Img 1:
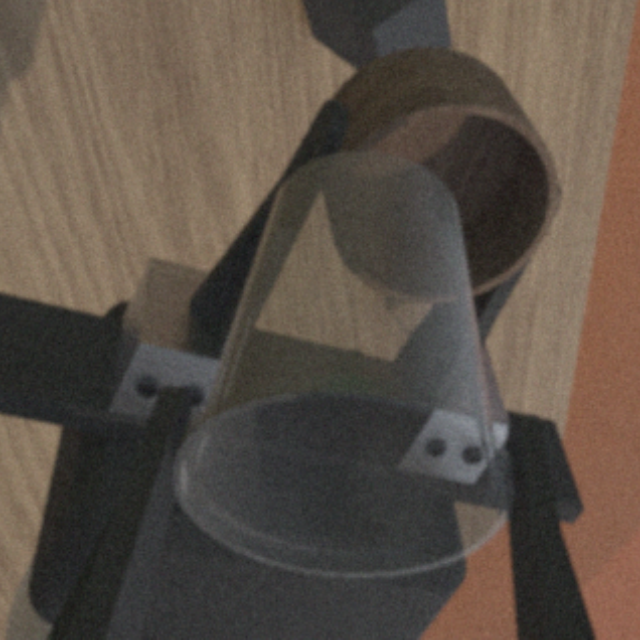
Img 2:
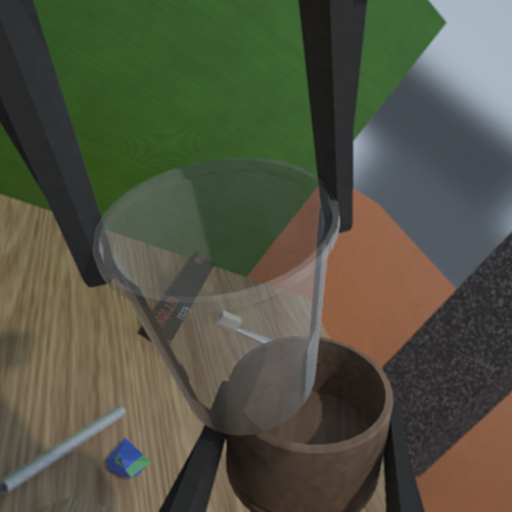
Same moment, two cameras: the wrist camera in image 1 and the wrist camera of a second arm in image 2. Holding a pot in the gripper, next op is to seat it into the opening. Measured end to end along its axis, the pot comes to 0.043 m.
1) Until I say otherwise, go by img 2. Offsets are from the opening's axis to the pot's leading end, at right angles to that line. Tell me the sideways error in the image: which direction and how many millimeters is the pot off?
Left, 13.8 mm
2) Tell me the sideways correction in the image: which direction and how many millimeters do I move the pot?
Right, 13.8 mm
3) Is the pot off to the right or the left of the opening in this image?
The left
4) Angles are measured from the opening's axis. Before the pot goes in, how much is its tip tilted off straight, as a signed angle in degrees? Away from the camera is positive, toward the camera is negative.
+16°
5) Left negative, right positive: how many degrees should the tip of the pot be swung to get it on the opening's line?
-7°
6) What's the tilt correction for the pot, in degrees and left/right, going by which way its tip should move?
7° left
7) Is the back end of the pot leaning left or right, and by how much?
Left, 7°
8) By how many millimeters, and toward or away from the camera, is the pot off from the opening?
2.6 mm toward the camera.
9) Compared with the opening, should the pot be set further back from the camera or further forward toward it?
Further back
